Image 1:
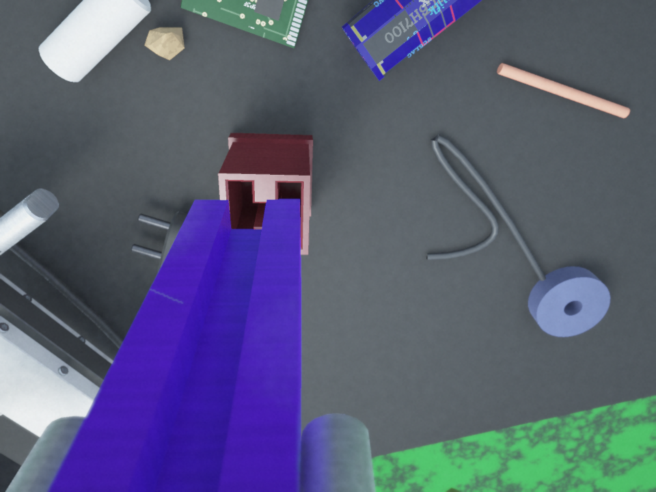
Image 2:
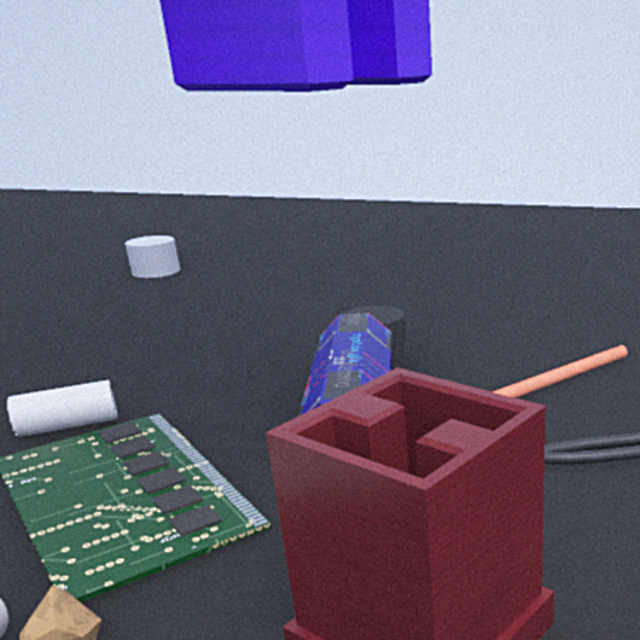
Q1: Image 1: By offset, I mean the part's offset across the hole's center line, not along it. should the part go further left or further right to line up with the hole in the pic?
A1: further right

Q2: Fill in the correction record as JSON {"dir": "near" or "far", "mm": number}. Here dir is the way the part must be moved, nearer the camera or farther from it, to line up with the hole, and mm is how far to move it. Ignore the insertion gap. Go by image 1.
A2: {"dir": "far", "mm": 17.0}

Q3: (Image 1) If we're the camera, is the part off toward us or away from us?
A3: toward us

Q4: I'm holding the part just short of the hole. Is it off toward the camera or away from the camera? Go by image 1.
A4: It's off toward the camera.

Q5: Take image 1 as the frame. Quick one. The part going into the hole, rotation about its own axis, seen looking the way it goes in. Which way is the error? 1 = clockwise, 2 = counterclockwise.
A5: 2
